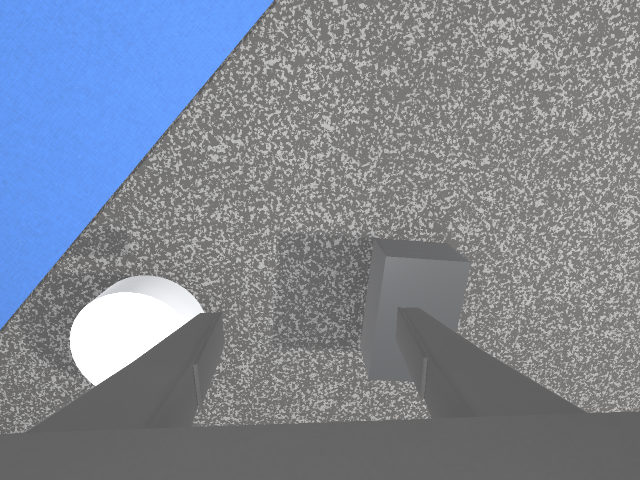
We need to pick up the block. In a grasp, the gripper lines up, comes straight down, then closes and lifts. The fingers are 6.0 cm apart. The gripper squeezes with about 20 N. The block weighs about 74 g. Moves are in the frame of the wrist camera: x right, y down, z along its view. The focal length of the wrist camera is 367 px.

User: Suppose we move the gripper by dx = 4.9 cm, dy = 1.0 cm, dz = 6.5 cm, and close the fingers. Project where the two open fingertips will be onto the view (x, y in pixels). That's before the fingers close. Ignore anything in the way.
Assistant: (349, 318) and (463, 315)

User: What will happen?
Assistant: It's held firmly, and lifts cleanly.

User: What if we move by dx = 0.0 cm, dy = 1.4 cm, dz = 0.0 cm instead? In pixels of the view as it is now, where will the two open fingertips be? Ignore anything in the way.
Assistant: (223, 368) and (396, 363)

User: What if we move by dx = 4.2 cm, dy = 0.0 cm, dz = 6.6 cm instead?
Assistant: (336, 298) and (449, 295)
